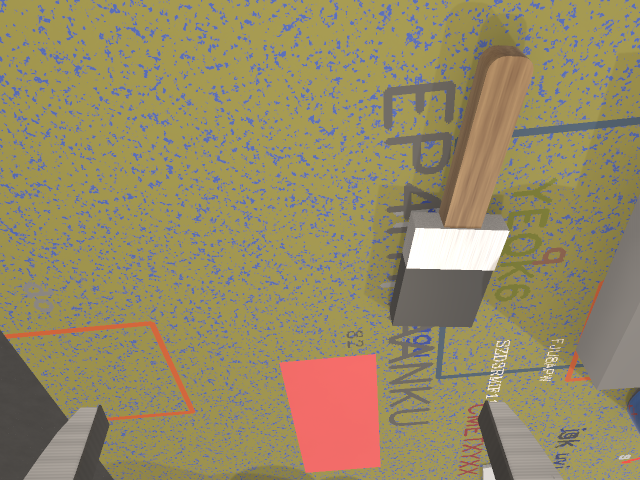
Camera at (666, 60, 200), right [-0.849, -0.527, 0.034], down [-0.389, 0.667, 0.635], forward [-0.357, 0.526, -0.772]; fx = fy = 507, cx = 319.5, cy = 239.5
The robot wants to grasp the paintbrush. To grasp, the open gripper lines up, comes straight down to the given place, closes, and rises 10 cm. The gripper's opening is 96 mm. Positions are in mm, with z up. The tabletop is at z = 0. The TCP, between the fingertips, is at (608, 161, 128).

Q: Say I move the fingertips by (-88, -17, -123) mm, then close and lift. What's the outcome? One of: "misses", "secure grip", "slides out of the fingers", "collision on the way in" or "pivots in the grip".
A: secure grip

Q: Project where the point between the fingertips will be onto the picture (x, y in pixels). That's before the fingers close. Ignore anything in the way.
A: (471, 217)
